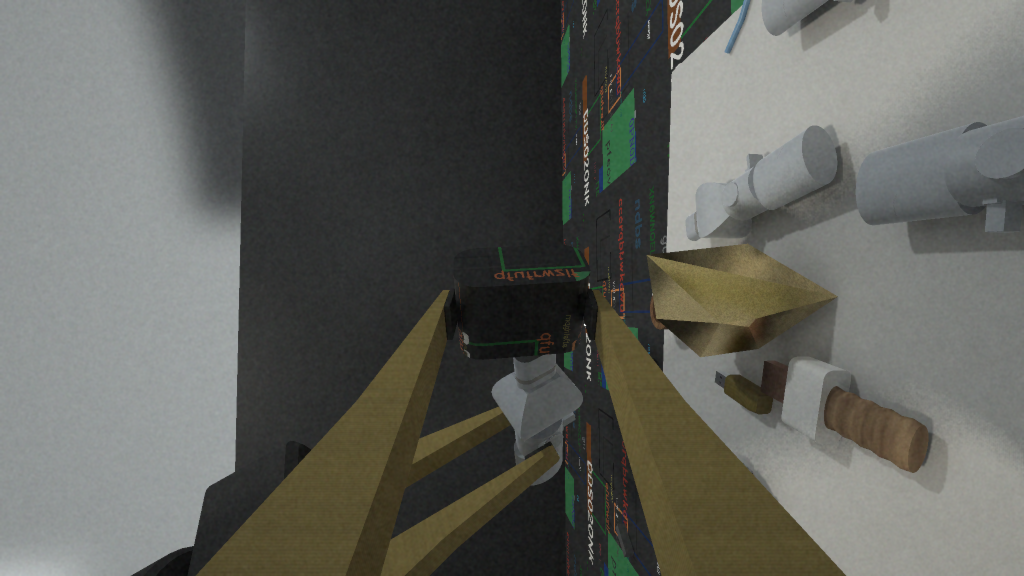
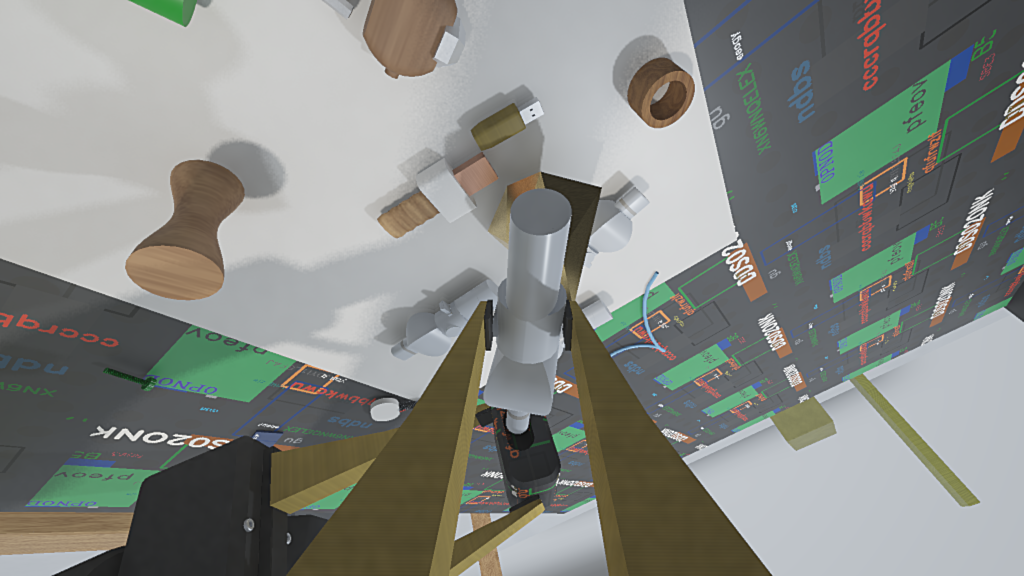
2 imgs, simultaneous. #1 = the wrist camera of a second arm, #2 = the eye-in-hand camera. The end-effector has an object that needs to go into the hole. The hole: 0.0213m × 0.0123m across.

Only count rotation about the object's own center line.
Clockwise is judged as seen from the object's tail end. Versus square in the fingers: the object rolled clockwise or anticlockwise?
clockwise
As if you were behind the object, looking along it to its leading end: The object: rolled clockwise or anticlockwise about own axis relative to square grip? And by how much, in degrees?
9° clockwise
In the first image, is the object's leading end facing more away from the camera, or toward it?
toward
